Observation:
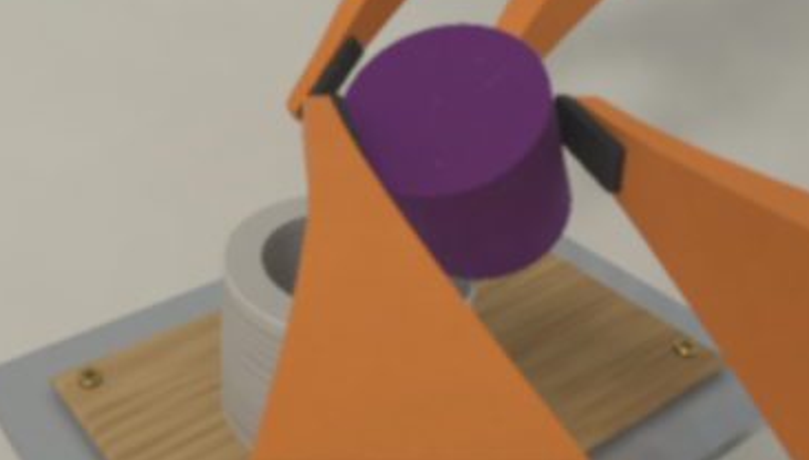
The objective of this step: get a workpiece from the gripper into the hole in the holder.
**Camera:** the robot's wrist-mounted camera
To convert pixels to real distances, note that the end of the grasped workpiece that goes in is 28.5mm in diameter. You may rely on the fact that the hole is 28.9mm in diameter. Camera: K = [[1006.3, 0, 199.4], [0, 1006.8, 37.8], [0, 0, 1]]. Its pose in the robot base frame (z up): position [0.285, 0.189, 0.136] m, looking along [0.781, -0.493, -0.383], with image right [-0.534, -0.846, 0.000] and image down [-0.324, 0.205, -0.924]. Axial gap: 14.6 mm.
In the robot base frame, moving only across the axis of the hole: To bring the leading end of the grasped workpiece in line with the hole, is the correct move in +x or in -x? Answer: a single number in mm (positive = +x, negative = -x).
15.5
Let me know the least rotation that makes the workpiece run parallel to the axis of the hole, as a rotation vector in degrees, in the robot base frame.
[32, 5, 0]
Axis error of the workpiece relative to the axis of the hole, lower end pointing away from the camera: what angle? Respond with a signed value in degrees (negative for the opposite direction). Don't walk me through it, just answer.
28
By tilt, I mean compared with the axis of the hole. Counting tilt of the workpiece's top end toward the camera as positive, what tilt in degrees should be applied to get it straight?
-28°
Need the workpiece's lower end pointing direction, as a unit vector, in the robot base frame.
[0.08, -0.54, -0.84]
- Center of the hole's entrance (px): (346, 258)
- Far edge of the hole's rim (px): (355, 213)
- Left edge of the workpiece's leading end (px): (398, 206)
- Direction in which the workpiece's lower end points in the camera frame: [0.41, 0.64, 0.65]
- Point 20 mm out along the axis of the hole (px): (353, 154)
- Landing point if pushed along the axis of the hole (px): (472, 280)
